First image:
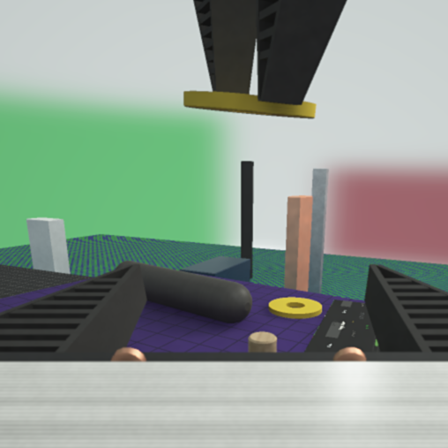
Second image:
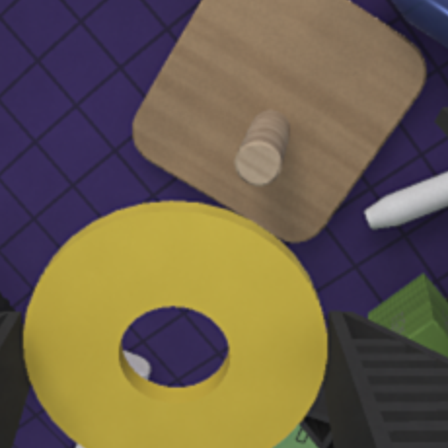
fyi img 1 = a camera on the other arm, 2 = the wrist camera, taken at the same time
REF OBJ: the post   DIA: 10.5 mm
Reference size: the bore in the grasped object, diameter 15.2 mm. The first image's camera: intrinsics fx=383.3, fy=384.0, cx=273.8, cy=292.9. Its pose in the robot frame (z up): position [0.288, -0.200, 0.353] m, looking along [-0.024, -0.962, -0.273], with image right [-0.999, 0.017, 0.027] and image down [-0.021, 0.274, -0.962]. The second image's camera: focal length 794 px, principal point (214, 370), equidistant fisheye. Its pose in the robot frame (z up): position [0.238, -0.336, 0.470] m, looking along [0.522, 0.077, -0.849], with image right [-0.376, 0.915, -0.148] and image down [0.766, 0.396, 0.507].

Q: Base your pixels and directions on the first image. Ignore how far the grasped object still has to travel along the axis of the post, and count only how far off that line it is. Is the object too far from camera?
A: Yes
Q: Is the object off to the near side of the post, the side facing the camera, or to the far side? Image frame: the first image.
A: far
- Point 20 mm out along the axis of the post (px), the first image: (263, 283)
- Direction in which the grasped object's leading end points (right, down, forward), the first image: [-0.08, 0.91, 0.40]
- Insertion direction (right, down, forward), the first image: [-0.03, 0.96, 0.27]
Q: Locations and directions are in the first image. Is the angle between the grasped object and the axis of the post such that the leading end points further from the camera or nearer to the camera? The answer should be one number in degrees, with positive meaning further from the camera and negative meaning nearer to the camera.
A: +8
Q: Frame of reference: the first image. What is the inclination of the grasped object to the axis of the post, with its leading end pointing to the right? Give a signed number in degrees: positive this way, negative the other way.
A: -3
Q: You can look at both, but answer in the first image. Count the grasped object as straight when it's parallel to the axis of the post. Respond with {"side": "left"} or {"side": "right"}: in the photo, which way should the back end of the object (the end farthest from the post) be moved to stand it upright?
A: {"side": "left"}
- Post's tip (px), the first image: (262, 336)
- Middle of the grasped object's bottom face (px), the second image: (175, 341)
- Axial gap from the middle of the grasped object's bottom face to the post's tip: 0.0758 m
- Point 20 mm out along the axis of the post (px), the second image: (248, 191)
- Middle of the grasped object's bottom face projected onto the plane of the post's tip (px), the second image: (240, 181)
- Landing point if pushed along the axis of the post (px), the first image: (248, 334)
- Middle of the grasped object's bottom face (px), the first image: (250, 112)
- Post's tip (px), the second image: (257, 164)
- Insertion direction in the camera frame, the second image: [0.15, -0.51, 0.85]
